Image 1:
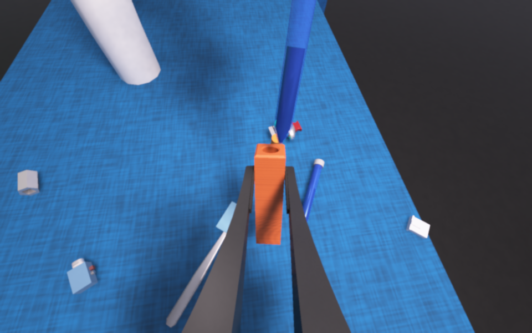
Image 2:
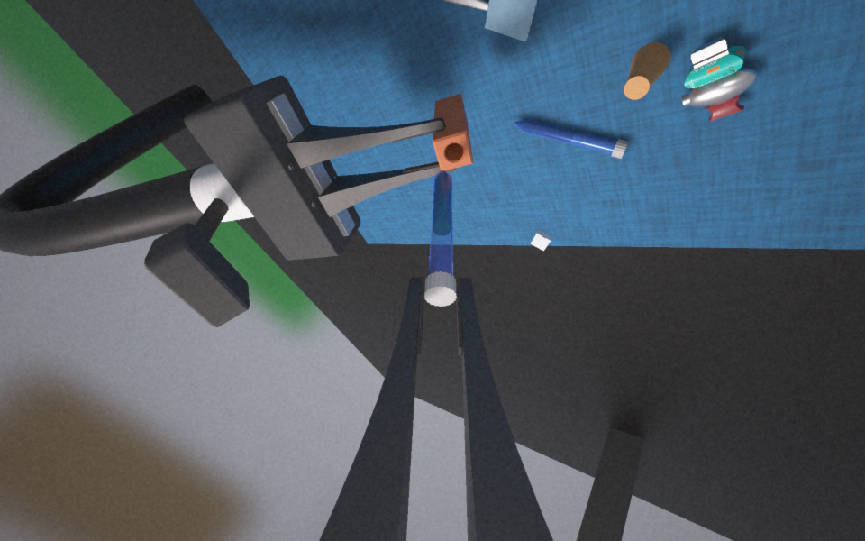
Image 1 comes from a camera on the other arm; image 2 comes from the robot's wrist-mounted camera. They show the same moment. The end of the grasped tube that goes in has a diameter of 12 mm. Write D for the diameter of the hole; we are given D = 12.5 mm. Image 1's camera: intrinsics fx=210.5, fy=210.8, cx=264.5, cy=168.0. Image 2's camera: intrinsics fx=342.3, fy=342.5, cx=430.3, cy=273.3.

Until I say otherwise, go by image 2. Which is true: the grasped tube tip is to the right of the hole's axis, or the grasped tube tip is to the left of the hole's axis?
left
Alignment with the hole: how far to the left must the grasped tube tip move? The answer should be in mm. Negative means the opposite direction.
-8
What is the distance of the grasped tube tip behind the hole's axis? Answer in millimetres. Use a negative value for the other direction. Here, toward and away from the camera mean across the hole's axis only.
9
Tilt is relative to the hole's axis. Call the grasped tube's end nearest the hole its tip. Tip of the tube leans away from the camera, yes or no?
No
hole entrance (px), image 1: (270, 149)
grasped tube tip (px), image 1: (280, 143)
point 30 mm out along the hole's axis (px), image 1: (271, 109)
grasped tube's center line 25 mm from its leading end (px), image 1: (286, 107)
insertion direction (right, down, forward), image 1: [-0.01, 0.87, 0.50]
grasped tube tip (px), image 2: (443, 171)
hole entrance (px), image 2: (454, 152)
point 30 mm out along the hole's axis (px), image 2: (455, 172)
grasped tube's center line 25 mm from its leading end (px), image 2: (442, 193)
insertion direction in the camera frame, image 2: [0.03, -0.66, 0.75]
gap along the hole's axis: 9 mm
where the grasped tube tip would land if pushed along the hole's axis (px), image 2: (443, 165)
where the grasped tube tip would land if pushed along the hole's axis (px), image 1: (279, 154)
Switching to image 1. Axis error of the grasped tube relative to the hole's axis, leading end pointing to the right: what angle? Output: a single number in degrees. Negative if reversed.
-6.1
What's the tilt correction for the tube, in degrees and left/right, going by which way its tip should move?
6.1° right
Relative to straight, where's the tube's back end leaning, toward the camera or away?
It's leaning toward the camera.
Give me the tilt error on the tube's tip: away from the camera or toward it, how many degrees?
Away from the camera, 2.1°
